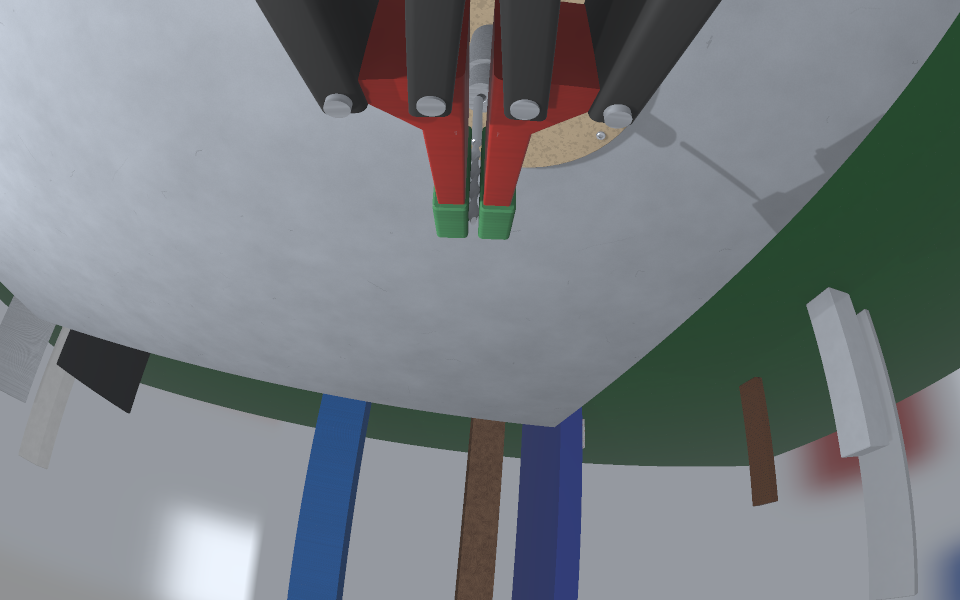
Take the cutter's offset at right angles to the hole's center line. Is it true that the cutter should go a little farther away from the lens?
Yes
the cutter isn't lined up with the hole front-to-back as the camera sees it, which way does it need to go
back, away from the camera
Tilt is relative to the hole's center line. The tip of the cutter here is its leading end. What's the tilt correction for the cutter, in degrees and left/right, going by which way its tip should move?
3° right
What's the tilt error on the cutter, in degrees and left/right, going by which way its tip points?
3° left
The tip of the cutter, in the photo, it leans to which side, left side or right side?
left
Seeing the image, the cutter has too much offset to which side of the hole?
The left
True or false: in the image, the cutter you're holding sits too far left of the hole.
True
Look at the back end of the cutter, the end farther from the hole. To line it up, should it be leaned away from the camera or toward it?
Away
